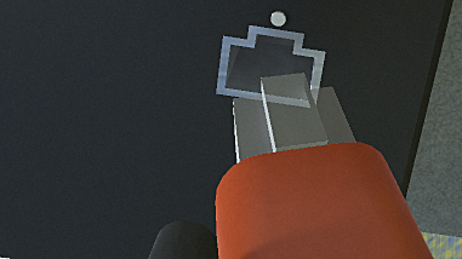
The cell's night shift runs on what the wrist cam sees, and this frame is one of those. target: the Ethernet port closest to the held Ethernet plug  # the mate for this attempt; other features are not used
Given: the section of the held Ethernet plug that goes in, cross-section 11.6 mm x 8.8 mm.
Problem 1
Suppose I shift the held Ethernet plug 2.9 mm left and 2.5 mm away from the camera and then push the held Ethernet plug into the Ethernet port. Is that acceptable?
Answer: Not yet. Swing the held Ethernet plug's back end 12° left and 6° away from the camera, pivoting on its tip. Twist it 10° clockwise, as seen from its back end. Then make that move, and slide it straight in.
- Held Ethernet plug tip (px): x=284, y=116
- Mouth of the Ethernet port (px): x=270, y=72
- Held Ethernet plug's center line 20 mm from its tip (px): x=313, y=232
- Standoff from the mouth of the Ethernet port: 13.3 mm
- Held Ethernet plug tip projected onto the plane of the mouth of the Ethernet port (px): x=294, y=61
